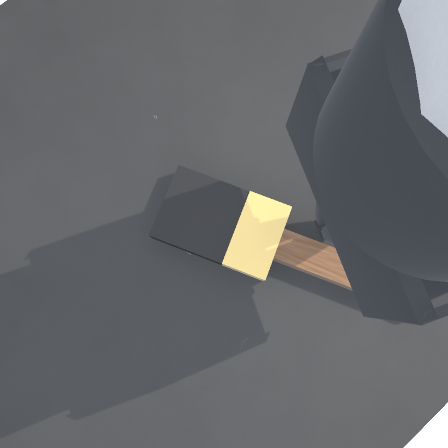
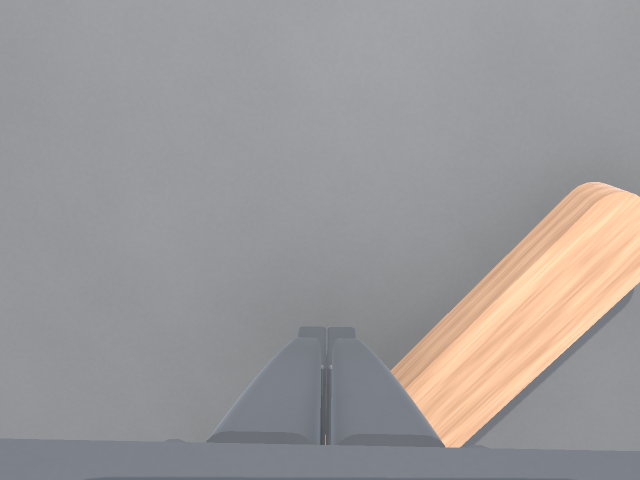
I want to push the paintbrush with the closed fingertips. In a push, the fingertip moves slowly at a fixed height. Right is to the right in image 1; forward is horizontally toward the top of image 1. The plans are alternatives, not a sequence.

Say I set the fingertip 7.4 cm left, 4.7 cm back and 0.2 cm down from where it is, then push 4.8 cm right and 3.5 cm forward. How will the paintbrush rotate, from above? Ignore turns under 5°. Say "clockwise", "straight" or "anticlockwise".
anticlockwise

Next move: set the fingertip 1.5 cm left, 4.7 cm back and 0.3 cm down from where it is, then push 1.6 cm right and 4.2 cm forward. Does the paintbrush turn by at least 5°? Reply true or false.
true

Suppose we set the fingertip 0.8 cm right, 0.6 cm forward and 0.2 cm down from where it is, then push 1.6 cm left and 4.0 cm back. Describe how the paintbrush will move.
It slides, and turns clockwise by about 25° (seen from above).

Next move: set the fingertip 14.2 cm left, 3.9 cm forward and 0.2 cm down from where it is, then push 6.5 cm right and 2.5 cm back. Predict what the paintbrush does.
It slides along with almost no turn.

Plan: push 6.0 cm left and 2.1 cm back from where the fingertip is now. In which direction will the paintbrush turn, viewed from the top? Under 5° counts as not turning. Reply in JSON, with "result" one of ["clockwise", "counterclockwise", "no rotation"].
{"result": "clockwise"}

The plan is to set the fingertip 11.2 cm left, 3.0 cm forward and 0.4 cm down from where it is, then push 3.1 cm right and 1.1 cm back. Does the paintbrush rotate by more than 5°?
No.

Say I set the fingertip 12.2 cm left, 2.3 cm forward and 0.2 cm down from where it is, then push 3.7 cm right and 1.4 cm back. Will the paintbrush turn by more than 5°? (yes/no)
no

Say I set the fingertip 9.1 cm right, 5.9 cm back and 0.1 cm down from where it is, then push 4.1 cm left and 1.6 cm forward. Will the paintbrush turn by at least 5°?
No.

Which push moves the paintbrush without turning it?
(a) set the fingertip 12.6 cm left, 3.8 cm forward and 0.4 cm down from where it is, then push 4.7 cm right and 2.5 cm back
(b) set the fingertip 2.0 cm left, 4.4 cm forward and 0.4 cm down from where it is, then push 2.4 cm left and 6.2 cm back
(a)
